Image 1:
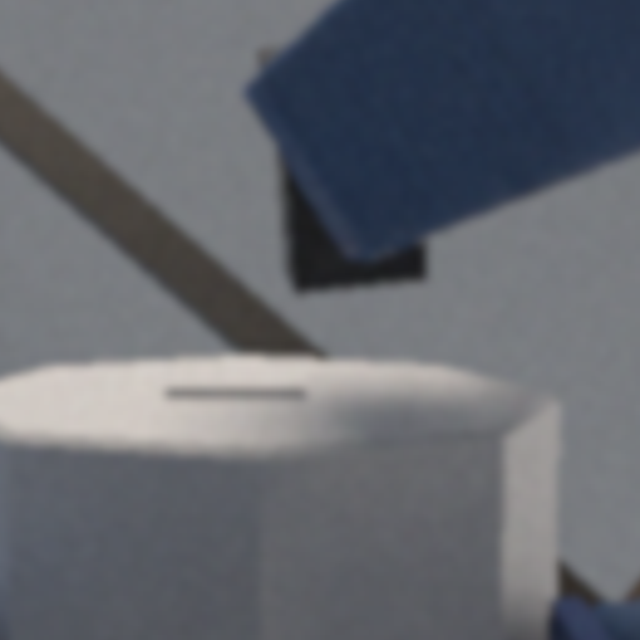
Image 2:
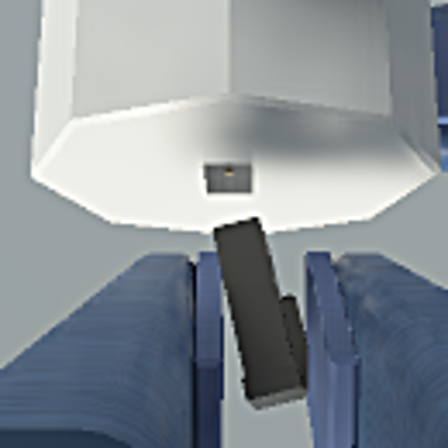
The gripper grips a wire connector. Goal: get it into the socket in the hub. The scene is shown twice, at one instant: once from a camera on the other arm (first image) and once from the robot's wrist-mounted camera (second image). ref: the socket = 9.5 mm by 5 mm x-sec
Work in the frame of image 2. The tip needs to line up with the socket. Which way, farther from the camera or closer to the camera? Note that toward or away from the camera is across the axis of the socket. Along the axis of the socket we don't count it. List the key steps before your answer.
Image 2: tip at (239, 230), socket at (228, 180)
Image 1: tip at (355, 280), socket at (236, 393)
Let g be the gap along the axis, d the offset away from image 2's camera, and s the offset to the right in image 2
s ≈ 1.1 mm
In image 2 it looks 4.8 mm out along the axis: 0.94 g + 0.33 d = 4.8
In image 1 it looks 8.0 mm across the axis (right is positive): -1.0 d - 0.01 s = 8.0
Solving: g = 7.9 mm, d = -8.0 mm
Answer: Farther
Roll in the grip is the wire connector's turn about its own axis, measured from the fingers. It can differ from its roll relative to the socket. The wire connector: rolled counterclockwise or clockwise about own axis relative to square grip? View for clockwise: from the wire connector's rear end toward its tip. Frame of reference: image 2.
Counterclockwise
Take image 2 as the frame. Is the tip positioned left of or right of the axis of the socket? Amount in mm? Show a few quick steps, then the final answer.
Tip at (239, 230), socket at (228, 180)
Gap along the axis ≈ 7.8 mm
Pushed straight in, it lands at (239, 152)
Its miss has a component of 10.8 px right
Scale that way ≈ 10.05 px/mm
Offset = 10.8 / 10.05 = 1.1 mm
Answer: 1.1 mm right
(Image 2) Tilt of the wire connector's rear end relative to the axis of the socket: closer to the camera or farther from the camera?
Farther
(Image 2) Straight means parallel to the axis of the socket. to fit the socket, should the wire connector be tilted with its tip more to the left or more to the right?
right
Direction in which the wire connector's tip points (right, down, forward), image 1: [0.07, 0.96, 0.29]
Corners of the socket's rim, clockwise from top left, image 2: (201, 164), (252, 163), (254, 194), (206, 195)
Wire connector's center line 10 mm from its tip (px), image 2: (263, 335)
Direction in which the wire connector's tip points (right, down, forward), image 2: [-0.23, -0.90, 0.36]
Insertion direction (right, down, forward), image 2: [-0.01, -0.90, 0.44]
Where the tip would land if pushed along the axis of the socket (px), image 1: (355, 395)
